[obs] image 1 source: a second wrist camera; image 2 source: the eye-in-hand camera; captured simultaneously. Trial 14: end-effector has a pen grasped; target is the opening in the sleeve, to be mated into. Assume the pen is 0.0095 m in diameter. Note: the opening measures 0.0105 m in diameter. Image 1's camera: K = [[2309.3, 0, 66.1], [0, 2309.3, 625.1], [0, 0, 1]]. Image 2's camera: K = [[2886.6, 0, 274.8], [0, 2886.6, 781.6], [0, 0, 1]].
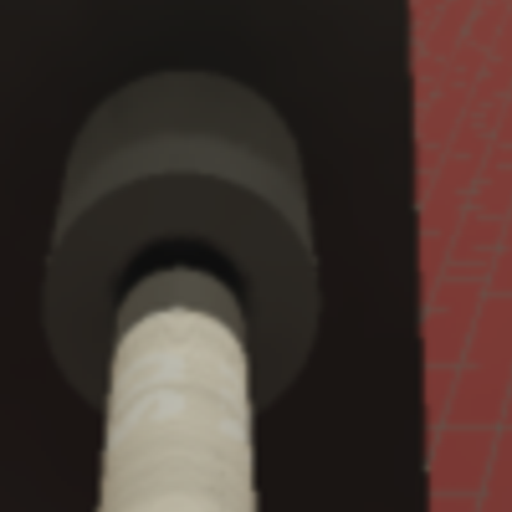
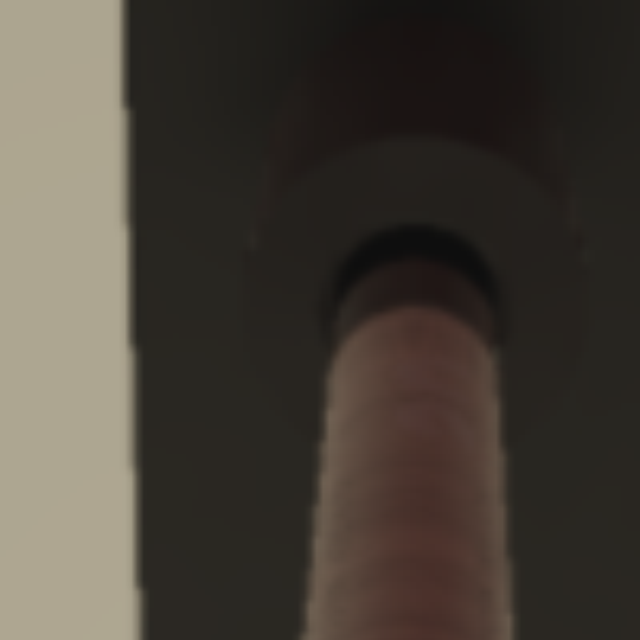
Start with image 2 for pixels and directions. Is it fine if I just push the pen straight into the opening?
Yes. It's lined up and straight, so push it straight in.
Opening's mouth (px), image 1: [180, 307]
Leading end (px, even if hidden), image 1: [180, 325]
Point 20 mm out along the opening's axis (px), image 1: [177, 398]
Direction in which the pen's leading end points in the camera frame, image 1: [0.05, -0.45, 0.89]
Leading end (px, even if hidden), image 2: [414, 332]
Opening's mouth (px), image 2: [414, 310]
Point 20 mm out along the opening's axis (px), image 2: [414, 420]
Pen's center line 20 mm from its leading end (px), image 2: [412, 446]
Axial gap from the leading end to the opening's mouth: 4.3 mm
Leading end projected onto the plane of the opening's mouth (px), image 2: [414, 310]
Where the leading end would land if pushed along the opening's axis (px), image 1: [180, 307]
